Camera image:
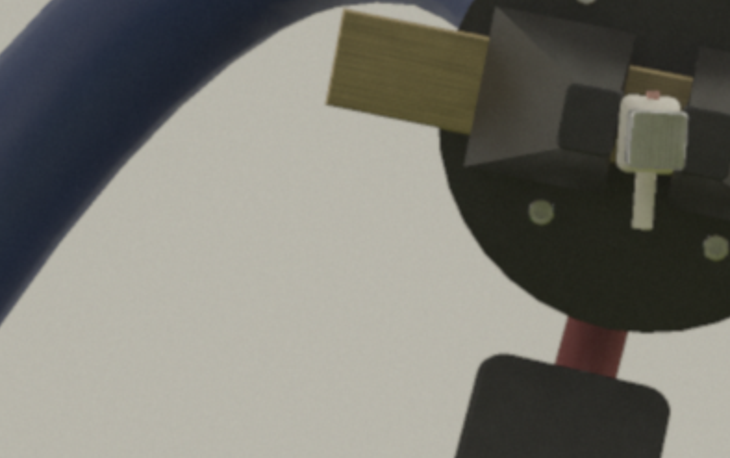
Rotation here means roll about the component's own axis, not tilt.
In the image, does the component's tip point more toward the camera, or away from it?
toward
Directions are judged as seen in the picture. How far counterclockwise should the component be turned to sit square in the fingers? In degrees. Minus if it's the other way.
-8
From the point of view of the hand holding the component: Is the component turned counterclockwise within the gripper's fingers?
no
